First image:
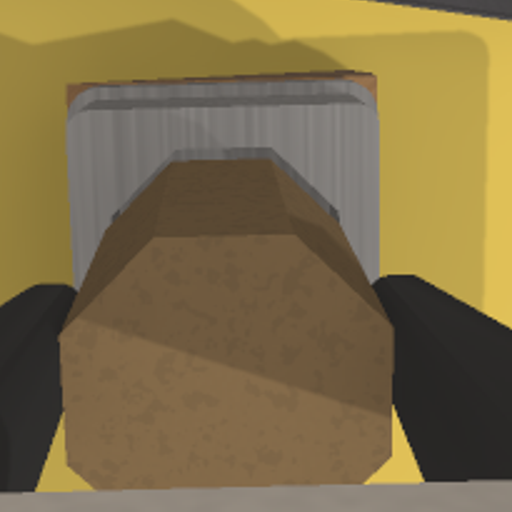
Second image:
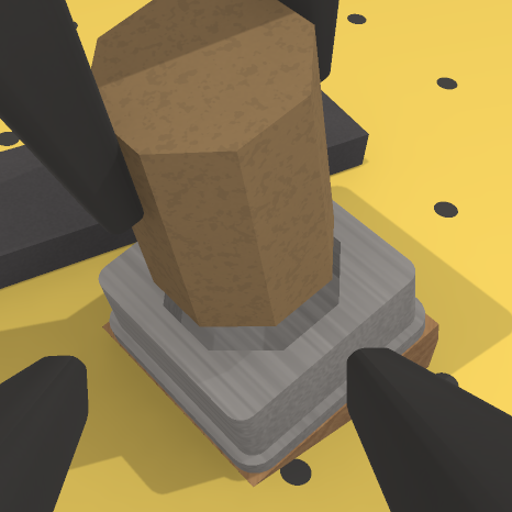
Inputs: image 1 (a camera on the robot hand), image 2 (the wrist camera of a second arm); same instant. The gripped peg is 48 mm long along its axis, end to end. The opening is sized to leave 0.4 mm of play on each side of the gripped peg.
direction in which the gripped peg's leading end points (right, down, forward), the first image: [-0.01, -0.20, 0.98]
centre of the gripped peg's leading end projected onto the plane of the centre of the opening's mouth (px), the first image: x=223, y=260
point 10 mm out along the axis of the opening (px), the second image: x=244, y=244
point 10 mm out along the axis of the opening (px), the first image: x=226, y=277
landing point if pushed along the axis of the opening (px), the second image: x=250, y=274
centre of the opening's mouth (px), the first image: x=226, y=260
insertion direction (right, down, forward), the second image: [0.17, 0.53, 0.83]
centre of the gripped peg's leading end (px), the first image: x=223, y=274
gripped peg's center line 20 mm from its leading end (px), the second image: x=228, y=183
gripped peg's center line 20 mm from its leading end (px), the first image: x=225, y=315
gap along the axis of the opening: 8.7 mm
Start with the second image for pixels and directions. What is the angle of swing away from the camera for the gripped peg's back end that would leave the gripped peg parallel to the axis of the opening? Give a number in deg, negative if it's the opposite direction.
0
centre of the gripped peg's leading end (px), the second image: x=244, y=249
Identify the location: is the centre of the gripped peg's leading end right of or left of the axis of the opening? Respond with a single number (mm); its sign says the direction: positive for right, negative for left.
-0.4
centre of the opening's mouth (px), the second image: x=252, y=273
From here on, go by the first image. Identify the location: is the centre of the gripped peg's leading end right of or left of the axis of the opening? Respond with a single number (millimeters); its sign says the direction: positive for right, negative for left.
-0.4
